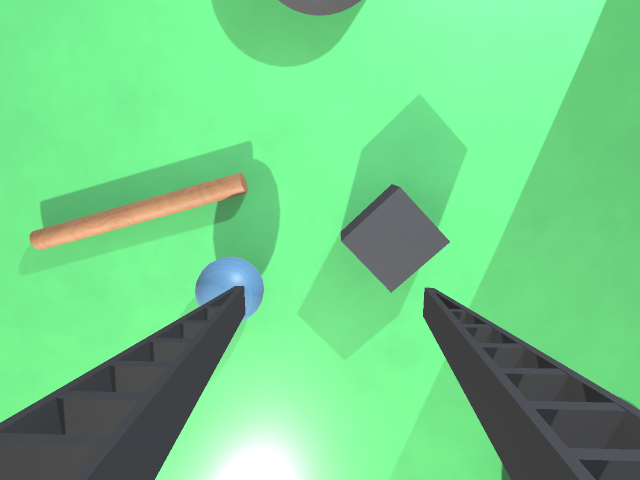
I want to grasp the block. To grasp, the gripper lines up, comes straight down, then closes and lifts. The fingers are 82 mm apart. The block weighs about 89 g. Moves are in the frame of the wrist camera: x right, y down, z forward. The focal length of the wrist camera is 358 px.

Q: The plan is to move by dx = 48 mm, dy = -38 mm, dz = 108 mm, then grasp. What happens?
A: It's held firmly, and lifts cleanly.

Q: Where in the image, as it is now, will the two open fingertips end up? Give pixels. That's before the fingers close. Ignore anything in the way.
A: [337, 226] and [445, 227]

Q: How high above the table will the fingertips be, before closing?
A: 9 mm

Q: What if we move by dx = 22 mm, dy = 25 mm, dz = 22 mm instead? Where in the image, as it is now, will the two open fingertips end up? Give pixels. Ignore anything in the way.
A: [294, 340] and [453, 342]

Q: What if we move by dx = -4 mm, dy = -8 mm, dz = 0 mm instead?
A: [236, 283] and [415, 285]

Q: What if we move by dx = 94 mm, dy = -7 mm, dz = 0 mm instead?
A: [447, 285] and [630, 287]

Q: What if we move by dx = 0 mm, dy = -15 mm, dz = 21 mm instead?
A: [253, 264] and [411, 265]

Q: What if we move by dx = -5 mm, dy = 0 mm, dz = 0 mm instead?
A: [234, 299] and [412, 301]

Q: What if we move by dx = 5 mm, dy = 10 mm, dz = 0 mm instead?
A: [254, 321] and [433, 324]

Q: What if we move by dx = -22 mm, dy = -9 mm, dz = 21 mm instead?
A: [210, 275] and [368, 276]

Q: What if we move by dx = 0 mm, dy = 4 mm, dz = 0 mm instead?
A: [244, 307] and [423, 309]
